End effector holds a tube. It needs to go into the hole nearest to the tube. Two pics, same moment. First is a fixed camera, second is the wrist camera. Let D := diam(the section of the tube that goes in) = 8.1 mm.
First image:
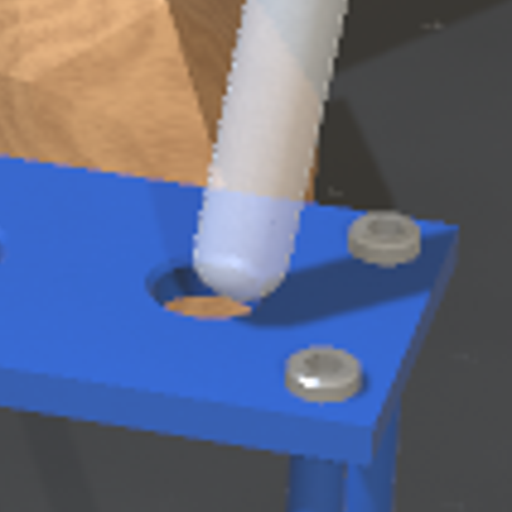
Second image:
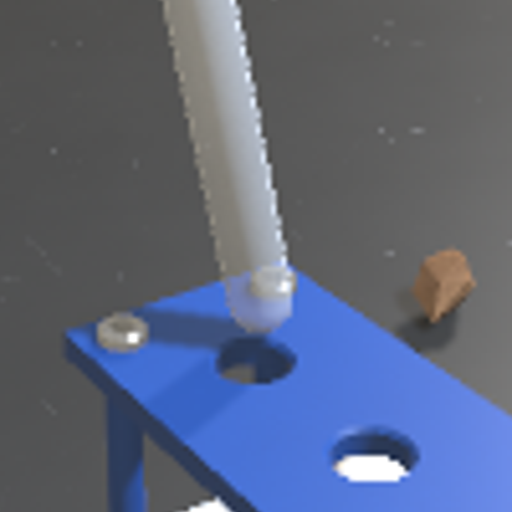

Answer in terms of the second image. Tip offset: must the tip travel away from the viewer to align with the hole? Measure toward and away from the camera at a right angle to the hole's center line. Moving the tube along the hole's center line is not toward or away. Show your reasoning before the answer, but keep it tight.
The second image: tip at x=266, y=326, hole at x=252, y=360
The first image: tip at x=232, y=295, hole at x=208, y=285
Let g be the gap along the axis, d the offset away from the second image's camera, and s the offset to the right in the second image
s ≈ 1.5 mm
In the second image it looks 4.3 mm out along the axis: 0.84 g + 0.55 d = 4.3
In the first image it looks -0.8 mm out along the axis: 0.86 g - 0.38 d - 0.33 s = -0.8
Solving: g = 1.9 mm, d = 5.0 mm
Answer: no
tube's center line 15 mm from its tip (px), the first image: x=268, y=132
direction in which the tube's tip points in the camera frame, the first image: [-0.18, 0.84, 0.51]
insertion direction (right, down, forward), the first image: [-0.02, 0.79, 0.62]
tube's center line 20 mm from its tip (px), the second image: x=237, y=185
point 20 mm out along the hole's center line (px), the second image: x=257, y=216
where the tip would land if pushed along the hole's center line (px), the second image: x=265, y=339
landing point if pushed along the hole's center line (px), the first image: x=231, y=315
